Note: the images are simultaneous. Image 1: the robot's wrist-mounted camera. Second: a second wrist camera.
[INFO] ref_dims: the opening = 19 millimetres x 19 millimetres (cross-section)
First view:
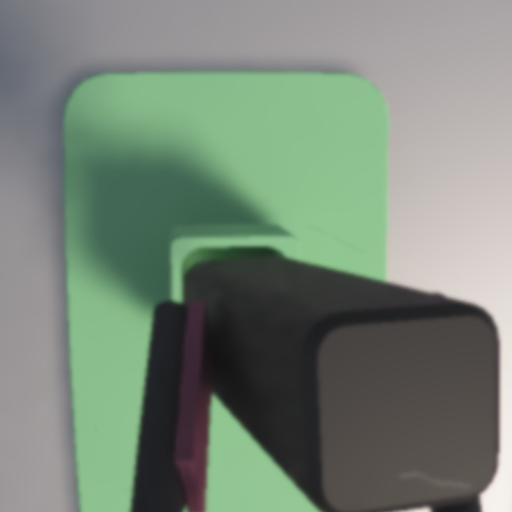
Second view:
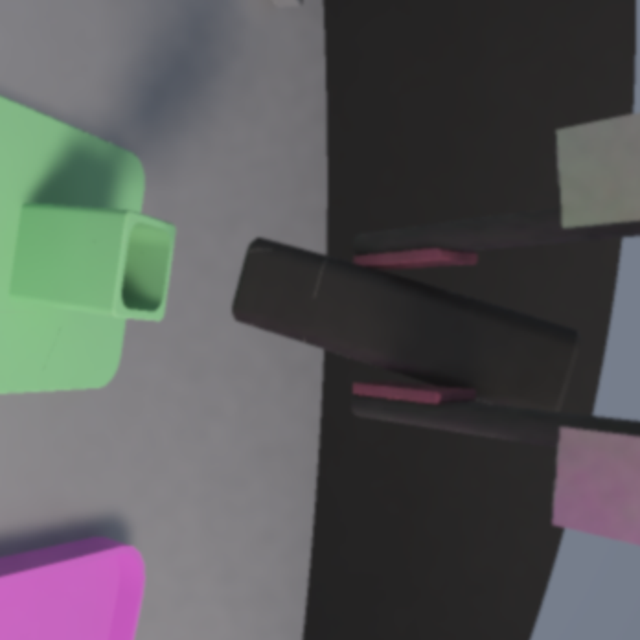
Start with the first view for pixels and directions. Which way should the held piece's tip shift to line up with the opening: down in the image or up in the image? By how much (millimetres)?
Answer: Down, 1 mm
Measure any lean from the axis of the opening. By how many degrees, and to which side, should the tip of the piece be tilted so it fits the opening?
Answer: 8° to the right
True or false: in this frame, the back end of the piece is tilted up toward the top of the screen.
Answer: True
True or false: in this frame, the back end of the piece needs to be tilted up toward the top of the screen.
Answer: False
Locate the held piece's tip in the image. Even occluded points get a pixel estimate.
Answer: (241, 316)
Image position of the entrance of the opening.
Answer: (235, 300)
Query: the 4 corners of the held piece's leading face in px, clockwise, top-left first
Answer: (187, 268), (289, 261), (294, 362), (193, 372)
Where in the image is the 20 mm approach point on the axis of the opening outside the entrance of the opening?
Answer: (242, 319)
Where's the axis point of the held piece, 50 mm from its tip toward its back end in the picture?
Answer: (346, 377)
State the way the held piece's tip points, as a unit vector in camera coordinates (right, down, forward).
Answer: [-0.30, -0.16, 0.94]
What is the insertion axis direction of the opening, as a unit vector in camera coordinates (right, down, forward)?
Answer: [-0.16, -0.20, 0.97]
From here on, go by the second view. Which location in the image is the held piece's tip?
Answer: (252, 279)
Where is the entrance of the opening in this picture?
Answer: (147, 268)
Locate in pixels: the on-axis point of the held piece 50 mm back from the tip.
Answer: (485, 350)
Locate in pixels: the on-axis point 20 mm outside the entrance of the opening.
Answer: (229, 278)
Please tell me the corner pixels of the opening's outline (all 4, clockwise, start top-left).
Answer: (131, 219), (172, 231), (161, 312), (118, 308)
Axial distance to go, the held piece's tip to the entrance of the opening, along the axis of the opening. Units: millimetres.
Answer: 25 mm
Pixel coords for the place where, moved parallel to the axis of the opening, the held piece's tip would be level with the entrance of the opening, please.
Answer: (149, 266)
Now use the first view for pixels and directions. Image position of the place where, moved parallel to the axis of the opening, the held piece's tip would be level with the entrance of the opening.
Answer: (232, 293)
